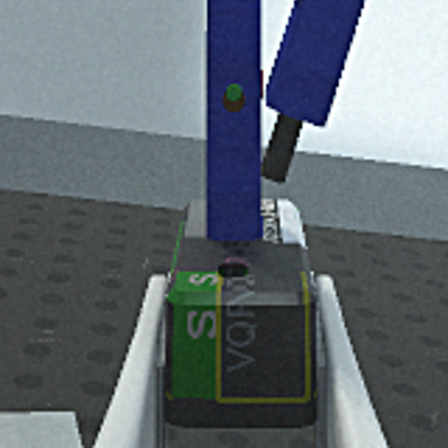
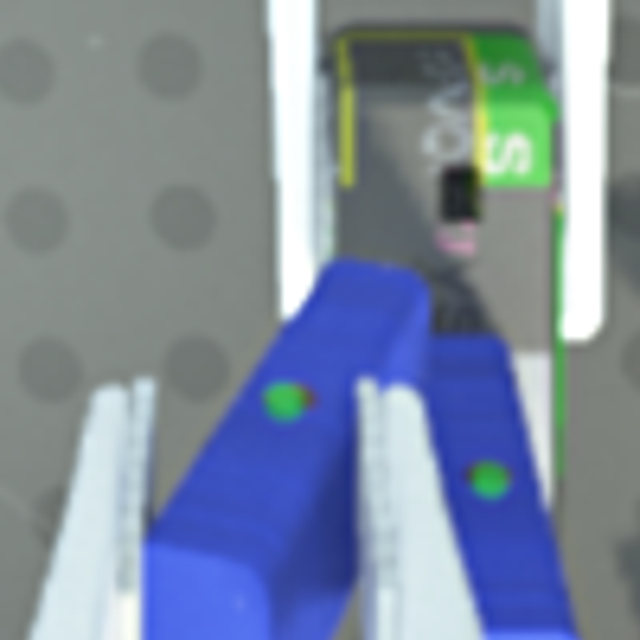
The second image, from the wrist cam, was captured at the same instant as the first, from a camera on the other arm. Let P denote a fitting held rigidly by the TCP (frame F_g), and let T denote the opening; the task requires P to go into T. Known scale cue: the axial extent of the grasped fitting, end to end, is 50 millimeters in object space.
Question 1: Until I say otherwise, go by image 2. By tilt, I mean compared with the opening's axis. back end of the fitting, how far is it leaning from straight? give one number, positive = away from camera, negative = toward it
-5°
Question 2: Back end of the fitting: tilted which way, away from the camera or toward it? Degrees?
Toward the camera, 5°
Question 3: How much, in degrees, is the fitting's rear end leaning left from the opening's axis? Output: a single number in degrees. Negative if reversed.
19
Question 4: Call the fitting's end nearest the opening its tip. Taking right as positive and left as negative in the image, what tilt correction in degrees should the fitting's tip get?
-19°
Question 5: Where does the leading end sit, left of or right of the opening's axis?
left
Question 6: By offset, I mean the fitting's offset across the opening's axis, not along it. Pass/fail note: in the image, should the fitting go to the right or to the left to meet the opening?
To the right
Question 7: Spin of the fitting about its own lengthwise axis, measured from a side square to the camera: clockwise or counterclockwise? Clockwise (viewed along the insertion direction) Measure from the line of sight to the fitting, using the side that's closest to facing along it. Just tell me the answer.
counterclockwise
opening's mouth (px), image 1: (233,270)
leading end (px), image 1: (271,176)
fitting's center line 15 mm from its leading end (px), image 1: (304,76)
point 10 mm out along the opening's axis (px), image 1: (233,195)
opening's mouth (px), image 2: (460,194)
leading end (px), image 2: (406,292)
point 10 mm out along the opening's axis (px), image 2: (472,248)
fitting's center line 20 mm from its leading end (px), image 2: (336,416)
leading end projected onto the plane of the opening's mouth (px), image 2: (396,223)
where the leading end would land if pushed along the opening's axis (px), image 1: (272,263)
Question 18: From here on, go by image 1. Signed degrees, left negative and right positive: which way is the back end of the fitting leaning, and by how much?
+19°
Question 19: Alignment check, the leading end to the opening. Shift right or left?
left
